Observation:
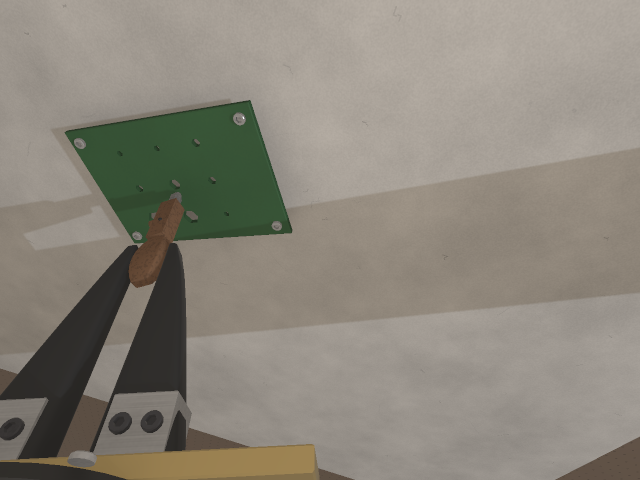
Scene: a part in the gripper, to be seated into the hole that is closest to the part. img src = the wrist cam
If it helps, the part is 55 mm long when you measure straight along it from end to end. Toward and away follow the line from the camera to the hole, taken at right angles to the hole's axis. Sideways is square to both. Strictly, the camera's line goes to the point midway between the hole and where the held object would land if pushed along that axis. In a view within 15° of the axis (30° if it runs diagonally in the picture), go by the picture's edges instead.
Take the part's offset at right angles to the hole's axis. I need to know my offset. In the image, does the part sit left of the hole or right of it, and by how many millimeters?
Right of it, 3.7 mm
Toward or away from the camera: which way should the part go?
Toward the camera
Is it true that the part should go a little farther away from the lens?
No
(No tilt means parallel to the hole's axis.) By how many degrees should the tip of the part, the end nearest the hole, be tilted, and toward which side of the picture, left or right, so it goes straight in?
11° to the right
